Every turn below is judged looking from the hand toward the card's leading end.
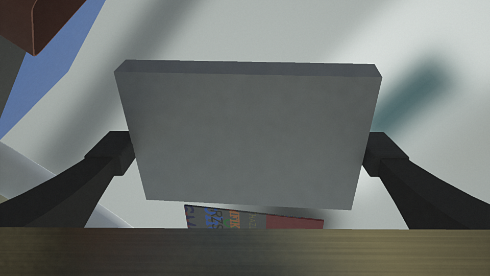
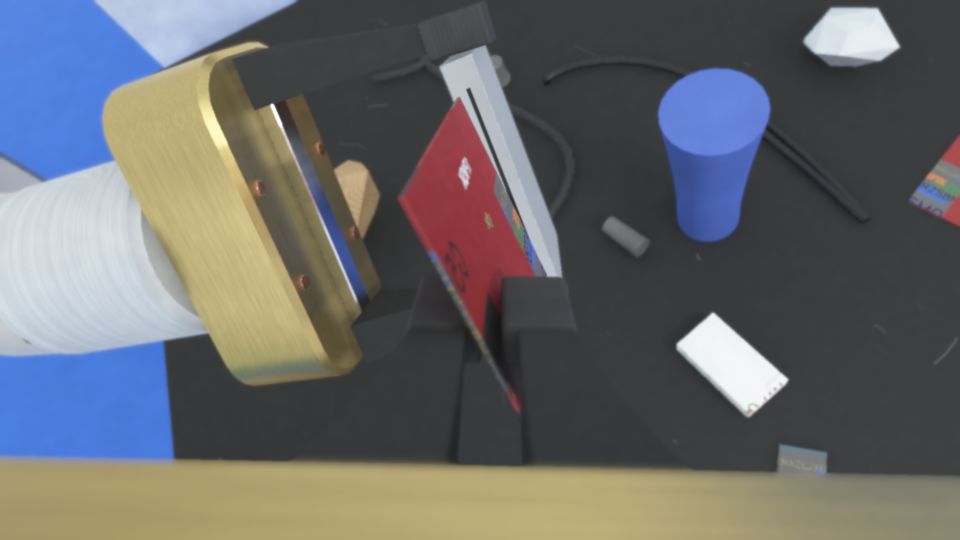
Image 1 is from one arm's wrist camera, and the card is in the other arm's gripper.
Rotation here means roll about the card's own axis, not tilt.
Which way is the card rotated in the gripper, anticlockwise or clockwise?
Anticlockwise

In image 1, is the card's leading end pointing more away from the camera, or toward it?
Toward

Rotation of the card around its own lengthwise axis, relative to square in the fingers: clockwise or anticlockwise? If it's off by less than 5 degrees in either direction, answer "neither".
Anticlockwise
